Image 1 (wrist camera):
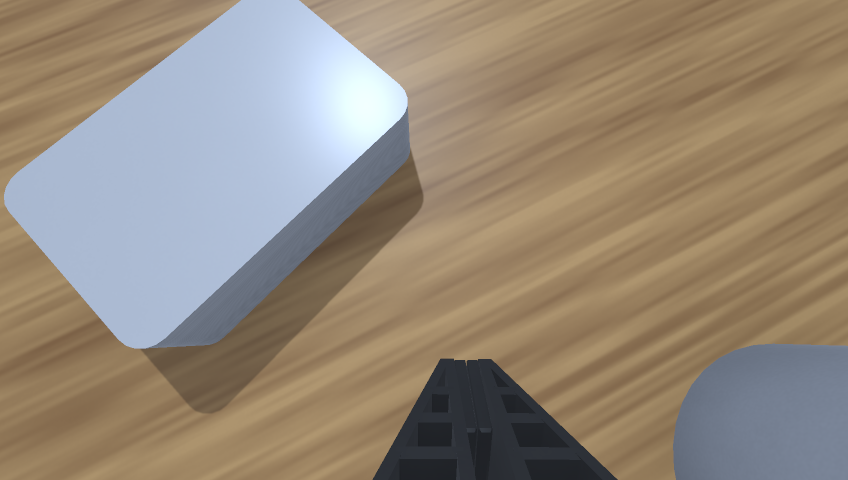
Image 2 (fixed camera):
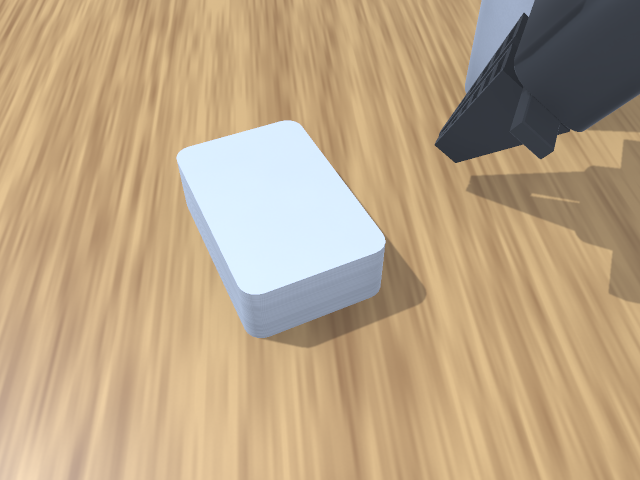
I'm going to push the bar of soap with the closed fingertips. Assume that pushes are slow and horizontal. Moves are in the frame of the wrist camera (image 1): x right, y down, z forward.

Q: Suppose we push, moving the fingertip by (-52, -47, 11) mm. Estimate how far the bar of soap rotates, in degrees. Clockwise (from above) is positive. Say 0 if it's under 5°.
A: 0

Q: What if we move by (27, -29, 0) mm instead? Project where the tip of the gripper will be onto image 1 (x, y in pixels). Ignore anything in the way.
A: (585, 251)

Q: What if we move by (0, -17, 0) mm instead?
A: (464, 305)

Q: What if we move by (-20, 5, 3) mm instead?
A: (373, 398)

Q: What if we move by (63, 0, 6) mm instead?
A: (728, 371)
